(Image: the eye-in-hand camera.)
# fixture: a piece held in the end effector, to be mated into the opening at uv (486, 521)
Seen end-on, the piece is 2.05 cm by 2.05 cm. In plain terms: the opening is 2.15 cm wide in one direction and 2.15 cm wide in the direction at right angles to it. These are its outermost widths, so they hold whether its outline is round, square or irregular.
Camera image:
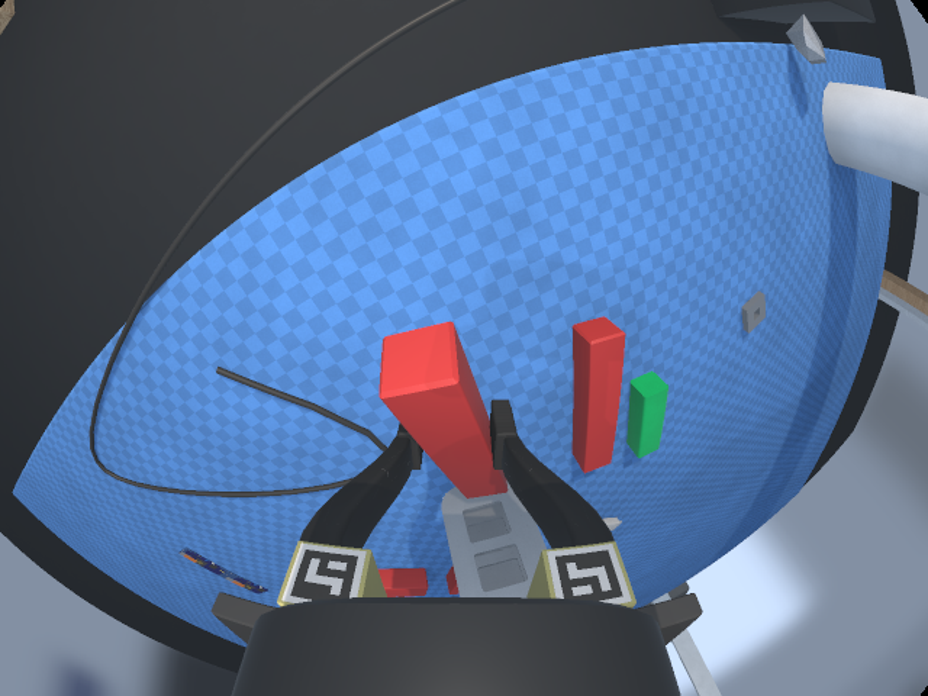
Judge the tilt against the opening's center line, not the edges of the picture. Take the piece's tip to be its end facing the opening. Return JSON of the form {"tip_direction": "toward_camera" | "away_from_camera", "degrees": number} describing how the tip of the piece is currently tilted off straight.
{"tip_direction": "away_from_camera", "degrees": 19.4}
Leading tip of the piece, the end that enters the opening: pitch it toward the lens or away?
Toward the lens
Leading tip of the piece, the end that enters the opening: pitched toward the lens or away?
Away
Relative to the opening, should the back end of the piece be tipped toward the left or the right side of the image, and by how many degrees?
Toward the right side, 7.4 degrees
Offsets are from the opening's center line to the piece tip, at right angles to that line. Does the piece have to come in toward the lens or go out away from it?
in
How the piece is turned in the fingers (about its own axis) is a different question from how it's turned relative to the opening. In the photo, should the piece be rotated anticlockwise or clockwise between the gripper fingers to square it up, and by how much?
It should be rotated 4.5° clockwise between the fingers.
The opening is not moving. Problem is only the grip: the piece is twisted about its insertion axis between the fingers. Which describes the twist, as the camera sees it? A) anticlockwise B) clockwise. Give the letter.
A
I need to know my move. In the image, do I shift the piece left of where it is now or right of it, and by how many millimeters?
Left of it, 3.2 mm
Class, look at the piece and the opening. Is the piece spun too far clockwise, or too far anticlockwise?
clockwise
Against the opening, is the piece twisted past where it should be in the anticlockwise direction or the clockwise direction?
clockwise
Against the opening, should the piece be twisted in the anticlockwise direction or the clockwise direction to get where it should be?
anticlockwise
